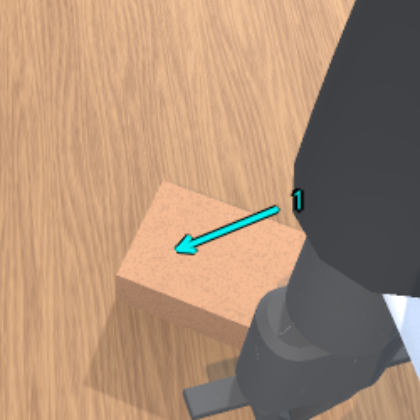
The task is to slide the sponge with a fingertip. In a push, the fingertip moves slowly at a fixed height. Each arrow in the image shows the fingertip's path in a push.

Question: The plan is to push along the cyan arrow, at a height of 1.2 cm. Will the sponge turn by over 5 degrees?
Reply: Yes.
